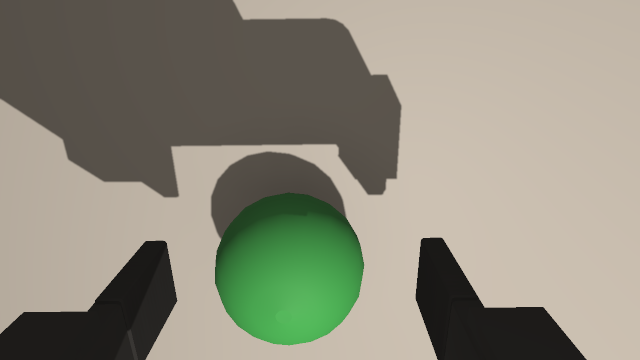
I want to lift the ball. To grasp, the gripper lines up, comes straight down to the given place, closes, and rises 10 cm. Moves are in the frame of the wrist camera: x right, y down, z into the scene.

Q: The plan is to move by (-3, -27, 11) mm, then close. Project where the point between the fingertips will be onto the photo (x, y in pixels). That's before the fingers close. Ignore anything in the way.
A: (288, 194)

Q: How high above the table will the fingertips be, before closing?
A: 40 mm

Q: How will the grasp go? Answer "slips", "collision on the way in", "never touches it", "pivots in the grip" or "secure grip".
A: slips

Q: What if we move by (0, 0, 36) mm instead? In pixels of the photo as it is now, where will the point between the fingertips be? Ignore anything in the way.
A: (300, 251)

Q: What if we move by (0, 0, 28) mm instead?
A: (299, 255)

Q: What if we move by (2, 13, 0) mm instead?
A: (301, 307)

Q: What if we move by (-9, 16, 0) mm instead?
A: (270, 315)
